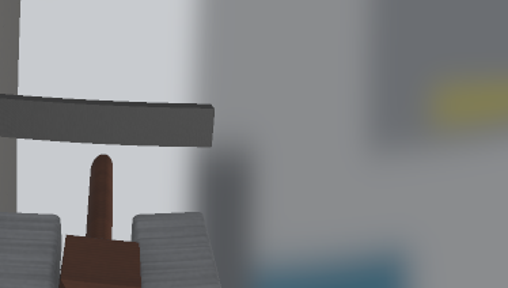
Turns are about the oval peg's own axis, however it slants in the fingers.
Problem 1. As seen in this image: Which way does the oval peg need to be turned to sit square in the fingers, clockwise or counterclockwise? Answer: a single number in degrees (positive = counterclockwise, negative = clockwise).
8
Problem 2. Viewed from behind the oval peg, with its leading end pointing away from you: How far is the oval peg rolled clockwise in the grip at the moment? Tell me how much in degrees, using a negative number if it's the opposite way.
8
